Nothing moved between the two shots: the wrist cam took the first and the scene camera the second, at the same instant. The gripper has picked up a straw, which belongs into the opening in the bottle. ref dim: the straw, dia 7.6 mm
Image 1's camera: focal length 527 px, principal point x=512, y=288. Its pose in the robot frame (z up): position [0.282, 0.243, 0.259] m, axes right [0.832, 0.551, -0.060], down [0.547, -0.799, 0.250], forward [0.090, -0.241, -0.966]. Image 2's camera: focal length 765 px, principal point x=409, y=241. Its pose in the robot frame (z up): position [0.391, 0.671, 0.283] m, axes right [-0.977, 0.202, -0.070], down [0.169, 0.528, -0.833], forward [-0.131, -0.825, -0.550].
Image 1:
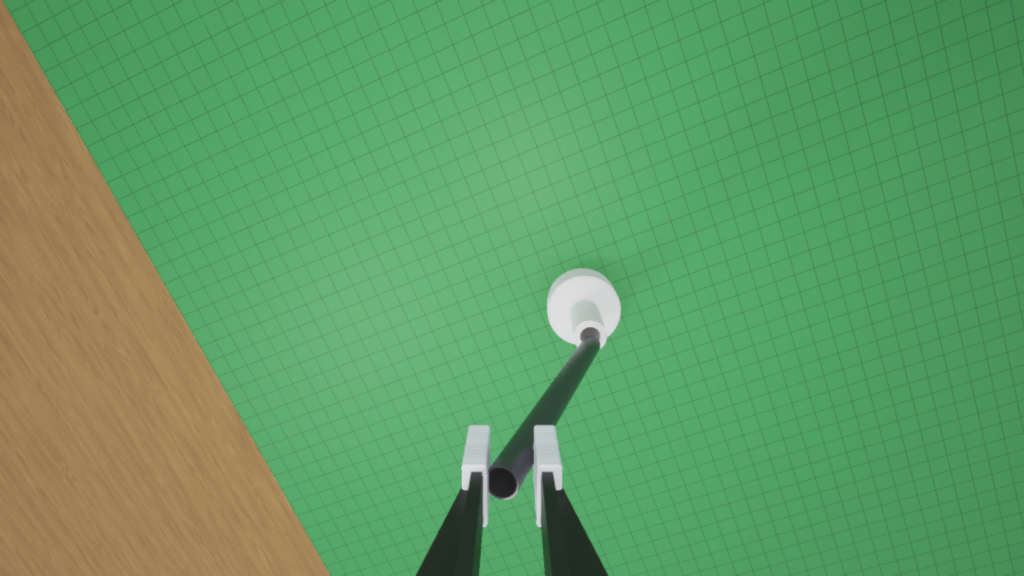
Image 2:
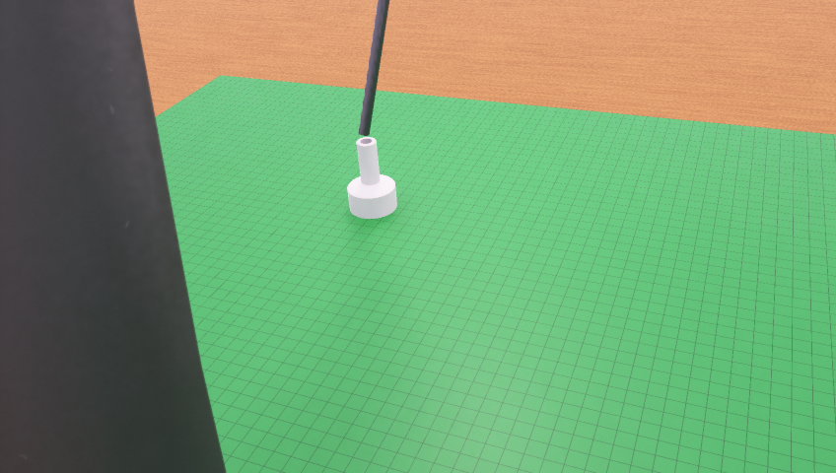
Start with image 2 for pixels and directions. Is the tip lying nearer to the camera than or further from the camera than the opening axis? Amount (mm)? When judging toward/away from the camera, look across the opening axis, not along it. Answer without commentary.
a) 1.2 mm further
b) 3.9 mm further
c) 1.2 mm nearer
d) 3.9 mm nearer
a

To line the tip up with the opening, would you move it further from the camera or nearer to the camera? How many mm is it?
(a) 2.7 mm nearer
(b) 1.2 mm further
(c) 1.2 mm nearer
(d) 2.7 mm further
c

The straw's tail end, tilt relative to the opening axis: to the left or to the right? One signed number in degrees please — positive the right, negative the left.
14.2

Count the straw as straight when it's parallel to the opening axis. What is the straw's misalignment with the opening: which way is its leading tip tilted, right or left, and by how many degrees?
Left, 14.2 degrees

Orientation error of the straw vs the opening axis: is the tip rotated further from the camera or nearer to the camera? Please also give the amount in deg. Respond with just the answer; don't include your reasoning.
6.0 deg nearer

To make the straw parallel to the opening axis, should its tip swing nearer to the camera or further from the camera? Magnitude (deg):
6.0 deg further
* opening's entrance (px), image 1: x=590, y=336
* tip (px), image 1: x=591, y=344
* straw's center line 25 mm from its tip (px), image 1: x=579, y=362
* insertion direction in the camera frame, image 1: [0.06, -0.25, 0.97]
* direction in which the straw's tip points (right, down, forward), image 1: [0.31, -0.16, 0.94]
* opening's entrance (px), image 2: x=366, y=141
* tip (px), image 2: x=363, y=133
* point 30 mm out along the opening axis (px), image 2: x=361, y=100
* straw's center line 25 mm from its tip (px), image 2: x=369, y=98
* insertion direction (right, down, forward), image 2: [0.07, 0.83, 0.55]
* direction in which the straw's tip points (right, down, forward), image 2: [-0.17, 0.88, 0.44]
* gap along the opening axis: 5.0 mm
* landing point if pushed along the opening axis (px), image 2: x=364, y=140
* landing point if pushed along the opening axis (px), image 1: x=590, y=340

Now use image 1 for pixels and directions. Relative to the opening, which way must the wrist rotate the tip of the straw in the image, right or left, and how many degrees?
Left, 13.0 degrees

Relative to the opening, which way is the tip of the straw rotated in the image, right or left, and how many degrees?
Right, 13.0 degrees
